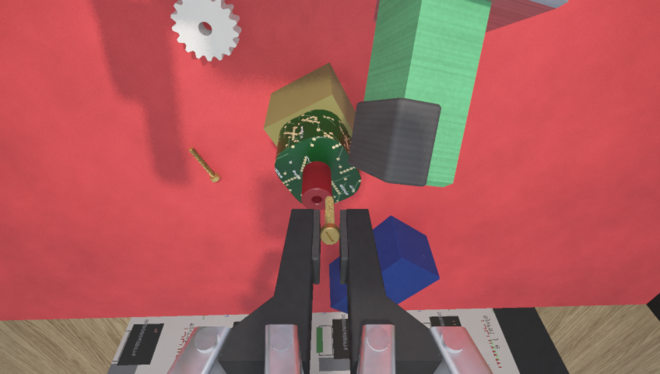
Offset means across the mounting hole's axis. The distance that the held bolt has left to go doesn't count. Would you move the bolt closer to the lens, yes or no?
No
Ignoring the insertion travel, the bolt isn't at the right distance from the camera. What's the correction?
Move it farther from the camera.
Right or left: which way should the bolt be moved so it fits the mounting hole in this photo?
left
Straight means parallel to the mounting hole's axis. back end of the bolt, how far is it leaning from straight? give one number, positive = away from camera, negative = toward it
-17.9°
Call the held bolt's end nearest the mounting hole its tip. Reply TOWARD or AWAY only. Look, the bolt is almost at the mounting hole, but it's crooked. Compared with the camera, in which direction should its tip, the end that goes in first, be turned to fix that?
TOWARD
